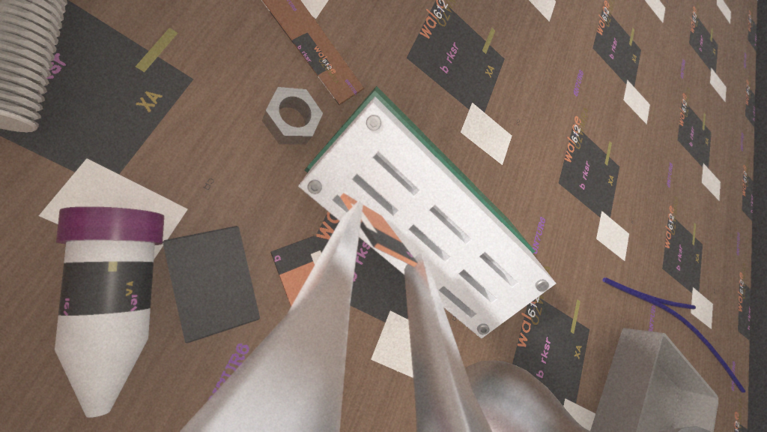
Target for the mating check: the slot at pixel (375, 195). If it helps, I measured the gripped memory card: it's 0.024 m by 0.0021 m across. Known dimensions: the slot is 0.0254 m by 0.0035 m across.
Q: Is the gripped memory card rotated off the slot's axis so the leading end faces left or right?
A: left
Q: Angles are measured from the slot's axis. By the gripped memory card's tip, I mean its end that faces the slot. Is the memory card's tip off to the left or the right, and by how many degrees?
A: The left, 27°
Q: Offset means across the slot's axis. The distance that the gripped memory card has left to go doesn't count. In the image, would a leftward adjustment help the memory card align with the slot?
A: No
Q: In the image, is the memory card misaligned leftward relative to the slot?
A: Yes
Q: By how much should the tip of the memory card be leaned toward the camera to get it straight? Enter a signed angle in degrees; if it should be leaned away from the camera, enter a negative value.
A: -12°
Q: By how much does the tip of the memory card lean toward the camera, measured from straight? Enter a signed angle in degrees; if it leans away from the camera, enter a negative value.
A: 12°
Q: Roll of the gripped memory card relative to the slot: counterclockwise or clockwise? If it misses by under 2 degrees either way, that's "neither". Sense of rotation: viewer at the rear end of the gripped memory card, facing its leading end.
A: neither
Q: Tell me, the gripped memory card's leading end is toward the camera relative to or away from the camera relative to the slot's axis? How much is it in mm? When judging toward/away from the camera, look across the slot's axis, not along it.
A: 0.8 mm away
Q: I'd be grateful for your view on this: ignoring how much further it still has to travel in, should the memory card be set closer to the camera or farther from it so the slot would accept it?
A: closer
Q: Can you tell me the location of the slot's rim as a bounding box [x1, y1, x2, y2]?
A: [351, 174, 398, 216]
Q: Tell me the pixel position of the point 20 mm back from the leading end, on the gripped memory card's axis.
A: [382, 235]
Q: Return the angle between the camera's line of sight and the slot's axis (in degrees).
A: 20
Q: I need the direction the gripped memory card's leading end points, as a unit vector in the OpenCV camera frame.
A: [-0.43, -0.56, 0.71]
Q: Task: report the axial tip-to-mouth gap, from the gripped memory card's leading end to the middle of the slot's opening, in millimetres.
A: 13.0
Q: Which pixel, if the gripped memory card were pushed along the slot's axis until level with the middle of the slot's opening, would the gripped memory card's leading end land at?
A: [363, 195]
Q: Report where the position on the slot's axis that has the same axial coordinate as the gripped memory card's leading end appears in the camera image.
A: [374, 206]
